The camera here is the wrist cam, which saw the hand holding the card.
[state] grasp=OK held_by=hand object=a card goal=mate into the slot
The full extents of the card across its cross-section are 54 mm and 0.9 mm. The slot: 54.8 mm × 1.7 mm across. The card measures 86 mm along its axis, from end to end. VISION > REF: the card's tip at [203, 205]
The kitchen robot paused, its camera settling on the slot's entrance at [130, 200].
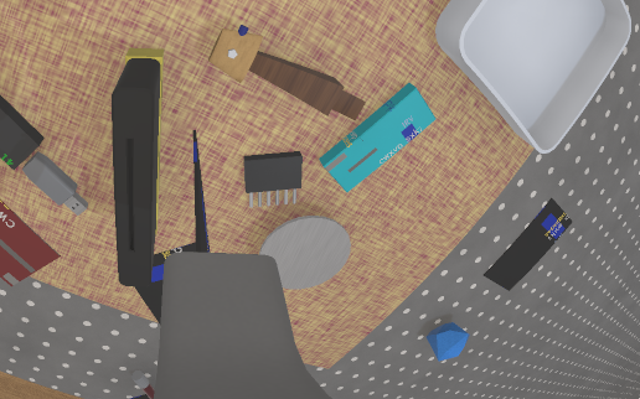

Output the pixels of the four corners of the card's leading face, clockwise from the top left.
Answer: [193, 134], [196, 134], [211, 264], [209, 265]

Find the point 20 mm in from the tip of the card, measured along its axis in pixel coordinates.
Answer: [205, 242]

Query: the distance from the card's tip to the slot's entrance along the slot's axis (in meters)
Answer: 0.0281 m

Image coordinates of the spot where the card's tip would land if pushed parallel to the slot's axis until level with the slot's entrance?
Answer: [200, 164]

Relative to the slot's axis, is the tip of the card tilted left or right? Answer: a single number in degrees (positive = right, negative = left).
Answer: 1

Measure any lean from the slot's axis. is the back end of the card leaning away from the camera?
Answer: no

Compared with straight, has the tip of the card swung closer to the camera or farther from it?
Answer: farther

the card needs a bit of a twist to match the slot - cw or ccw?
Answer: cw

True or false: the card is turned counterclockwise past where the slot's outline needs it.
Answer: True

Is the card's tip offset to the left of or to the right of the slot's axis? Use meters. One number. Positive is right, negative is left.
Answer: 0.0267

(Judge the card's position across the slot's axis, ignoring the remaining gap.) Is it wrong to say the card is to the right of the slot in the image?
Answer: No

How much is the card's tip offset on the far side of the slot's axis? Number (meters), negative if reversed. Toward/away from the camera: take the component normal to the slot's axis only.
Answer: -0.0193

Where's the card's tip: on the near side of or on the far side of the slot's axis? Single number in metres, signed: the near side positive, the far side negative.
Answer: 0.0193

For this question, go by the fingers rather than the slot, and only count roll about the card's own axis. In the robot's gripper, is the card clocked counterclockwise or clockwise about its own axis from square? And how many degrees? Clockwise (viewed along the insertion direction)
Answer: counterclockwise, 10 degrees
